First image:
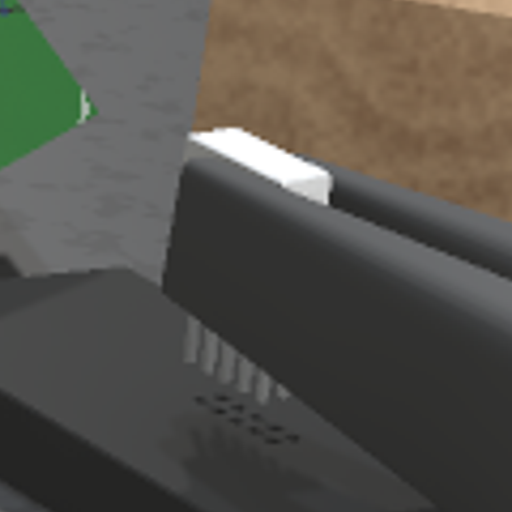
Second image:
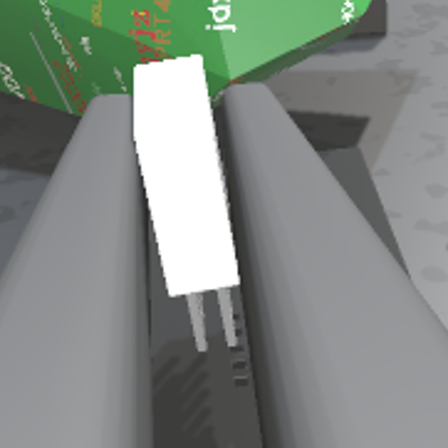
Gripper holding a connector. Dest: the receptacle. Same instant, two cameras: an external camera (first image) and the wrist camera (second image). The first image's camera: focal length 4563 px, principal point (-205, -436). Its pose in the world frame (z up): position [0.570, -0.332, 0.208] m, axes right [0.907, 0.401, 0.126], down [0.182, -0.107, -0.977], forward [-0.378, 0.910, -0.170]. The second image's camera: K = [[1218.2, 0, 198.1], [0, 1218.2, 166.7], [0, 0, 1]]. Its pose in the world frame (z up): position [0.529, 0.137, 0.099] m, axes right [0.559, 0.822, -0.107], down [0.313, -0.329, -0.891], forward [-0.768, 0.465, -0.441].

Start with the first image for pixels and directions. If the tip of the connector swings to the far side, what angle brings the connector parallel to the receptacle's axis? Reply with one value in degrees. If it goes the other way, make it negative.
-3
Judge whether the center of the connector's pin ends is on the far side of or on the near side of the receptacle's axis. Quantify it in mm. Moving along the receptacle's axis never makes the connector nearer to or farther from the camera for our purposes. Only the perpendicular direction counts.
4 mm to the near side
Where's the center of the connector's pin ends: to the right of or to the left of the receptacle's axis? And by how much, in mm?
2 mm left
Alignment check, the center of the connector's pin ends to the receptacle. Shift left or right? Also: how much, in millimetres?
2 mm right
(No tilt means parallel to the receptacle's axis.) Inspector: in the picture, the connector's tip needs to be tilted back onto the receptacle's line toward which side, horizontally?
Left
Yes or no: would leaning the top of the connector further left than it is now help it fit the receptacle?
no
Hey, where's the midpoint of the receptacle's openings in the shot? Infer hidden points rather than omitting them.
(246, 419)
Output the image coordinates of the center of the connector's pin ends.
(236, 378)
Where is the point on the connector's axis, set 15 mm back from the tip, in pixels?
(247, 266)
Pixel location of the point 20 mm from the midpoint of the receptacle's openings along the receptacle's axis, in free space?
(269, 268)
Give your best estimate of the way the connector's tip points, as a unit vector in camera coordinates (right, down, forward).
[-0.07, 0.98, 0.21]
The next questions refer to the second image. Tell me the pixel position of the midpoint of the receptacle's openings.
(250, 346)
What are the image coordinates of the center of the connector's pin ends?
(213, 313)
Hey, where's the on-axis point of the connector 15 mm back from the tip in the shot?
(192, 205)
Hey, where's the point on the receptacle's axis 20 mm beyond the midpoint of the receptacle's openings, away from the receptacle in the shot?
(235, 205)
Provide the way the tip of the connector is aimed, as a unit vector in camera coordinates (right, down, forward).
[0.17, 0.88, 0.44]
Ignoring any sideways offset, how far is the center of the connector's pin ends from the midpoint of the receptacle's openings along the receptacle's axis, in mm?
6 mm
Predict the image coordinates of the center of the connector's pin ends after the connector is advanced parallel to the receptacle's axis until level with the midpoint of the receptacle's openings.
(219, 355)
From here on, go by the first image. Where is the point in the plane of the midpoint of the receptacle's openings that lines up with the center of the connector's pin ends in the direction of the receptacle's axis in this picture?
(228, 426)
